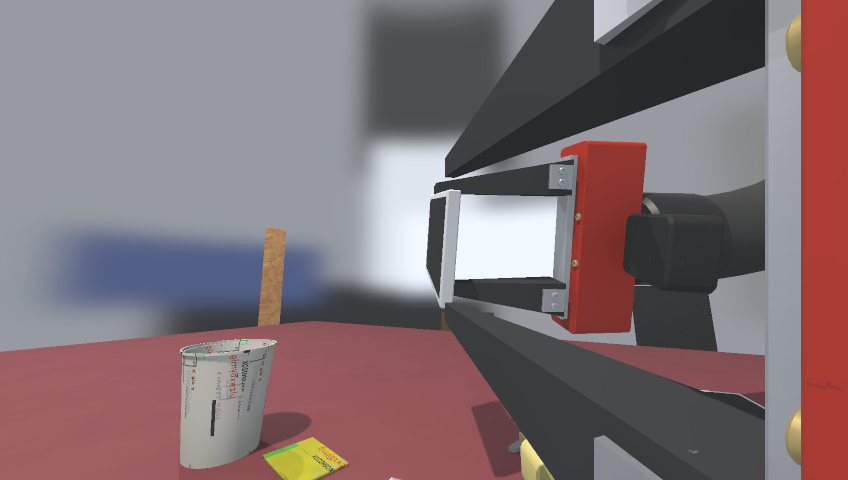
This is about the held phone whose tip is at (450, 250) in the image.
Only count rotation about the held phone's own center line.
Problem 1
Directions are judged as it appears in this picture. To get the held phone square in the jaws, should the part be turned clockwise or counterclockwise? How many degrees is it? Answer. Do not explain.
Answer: counterclockwise, 3°

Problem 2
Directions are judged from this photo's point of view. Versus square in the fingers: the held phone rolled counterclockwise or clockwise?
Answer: clockwise

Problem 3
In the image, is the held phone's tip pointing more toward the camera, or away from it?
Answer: toward

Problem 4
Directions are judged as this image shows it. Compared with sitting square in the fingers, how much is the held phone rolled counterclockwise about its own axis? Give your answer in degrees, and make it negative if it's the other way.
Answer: -3
